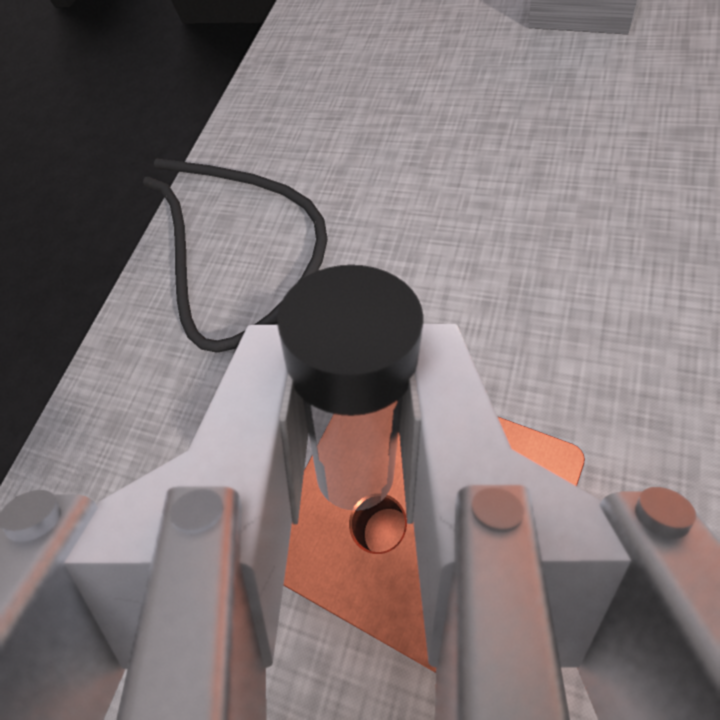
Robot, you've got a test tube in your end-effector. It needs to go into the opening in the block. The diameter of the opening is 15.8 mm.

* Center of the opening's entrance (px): (377, 523)
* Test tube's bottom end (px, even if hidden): (355, 474)
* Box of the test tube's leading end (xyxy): [320, 444, 389, 508]
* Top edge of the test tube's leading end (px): (355, 443)
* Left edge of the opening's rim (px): (351, 523)
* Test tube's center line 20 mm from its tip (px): (353, 424)
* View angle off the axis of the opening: 14°
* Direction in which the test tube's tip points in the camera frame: [0.01, 0.60, 0.80]
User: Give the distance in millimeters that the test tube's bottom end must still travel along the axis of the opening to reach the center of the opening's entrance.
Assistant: Hard to tell from nearly end-on: roughly 51 to 68 mm. A side view would help.
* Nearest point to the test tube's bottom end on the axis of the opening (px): (329, 476)
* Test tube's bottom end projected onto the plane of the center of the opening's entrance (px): (395, 522)
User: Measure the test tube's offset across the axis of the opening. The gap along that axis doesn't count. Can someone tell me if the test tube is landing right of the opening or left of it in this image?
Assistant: It's landing right of it.
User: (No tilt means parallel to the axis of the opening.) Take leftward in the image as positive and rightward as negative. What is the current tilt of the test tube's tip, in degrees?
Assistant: 11°
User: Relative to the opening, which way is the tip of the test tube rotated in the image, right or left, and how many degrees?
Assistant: Left, 11 degrees
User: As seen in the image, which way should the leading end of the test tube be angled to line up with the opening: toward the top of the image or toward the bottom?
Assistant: top
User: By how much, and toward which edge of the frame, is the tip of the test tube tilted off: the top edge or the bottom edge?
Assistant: 10° toward the bottom edge
